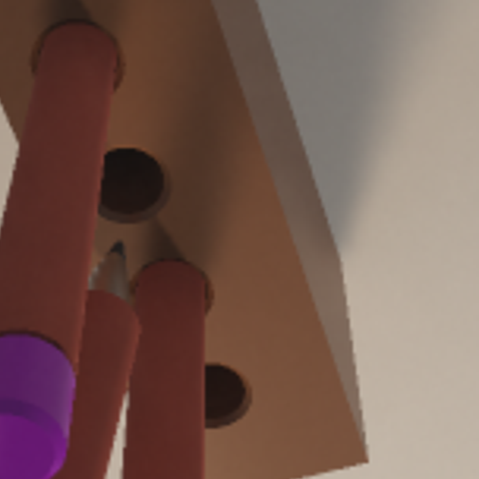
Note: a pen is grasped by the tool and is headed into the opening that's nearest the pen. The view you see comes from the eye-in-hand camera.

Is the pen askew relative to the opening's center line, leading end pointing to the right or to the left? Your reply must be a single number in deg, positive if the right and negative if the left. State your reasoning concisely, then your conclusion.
Leading end at x=119, y=244
30 mm back along its center line: x=81, y=379
If it were straight, that would be at x=106, y=381
The difference has a component of 24.6 px to the left
At about 8.85 px/mm, that's 24.6 / 8.85 = 2.8 mm
Its back end leans asin(2.8 / 30) = 5° that way, so its leading end points to the right
Final answer: 5
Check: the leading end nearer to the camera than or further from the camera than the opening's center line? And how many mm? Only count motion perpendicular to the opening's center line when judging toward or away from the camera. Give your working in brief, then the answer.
Leading end at x=119, y=244, opening at x=126, y=184
Gap along the axis ≈ 21.9 mm
Pushed straight in, it lands at x=127, y=164
Its miss has a component of 20.2 px nearer to the camera
Scale that way ≈ 6.19 px/mm
Offset = 20.2 / 6.19 = 3.3 mm
Final answer: 3.3 mm nearer
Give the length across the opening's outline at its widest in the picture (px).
76
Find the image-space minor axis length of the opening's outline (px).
66
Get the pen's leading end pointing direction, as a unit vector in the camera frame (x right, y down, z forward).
[0.14, -0.55, 0.82]
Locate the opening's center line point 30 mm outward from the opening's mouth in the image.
x=115, y=299
